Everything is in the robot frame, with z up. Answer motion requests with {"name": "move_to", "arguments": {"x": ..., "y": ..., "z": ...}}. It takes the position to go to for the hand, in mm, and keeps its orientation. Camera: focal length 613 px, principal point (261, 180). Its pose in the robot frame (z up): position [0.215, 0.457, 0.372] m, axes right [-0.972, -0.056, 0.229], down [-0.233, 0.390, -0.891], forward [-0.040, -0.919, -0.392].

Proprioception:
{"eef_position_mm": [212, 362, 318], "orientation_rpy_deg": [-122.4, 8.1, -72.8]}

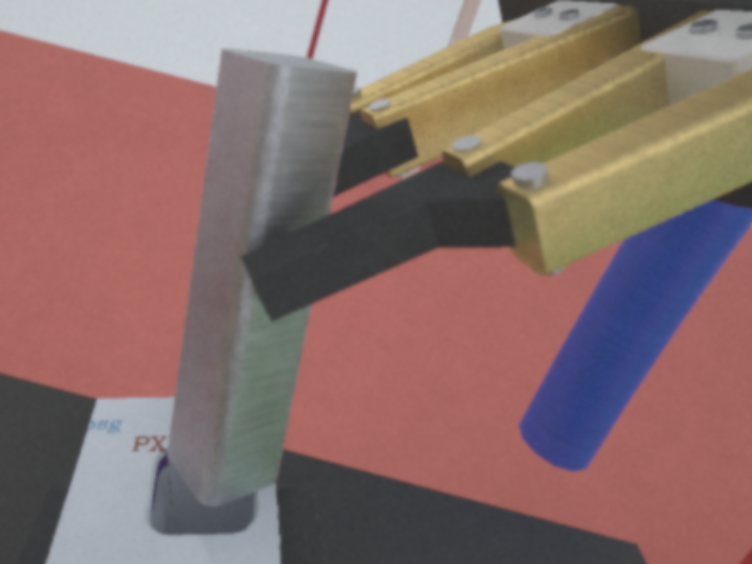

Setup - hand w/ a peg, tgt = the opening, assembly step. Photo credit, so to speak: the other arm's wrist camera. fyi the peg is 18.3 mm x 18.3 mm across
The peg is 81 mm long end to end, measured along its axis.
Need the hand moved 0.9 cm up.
{"name": "move_to", "arguments": {"x": 212, "y": 362, "z": 327}}
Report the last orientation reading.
[-122.4, 8.1, -72.8]
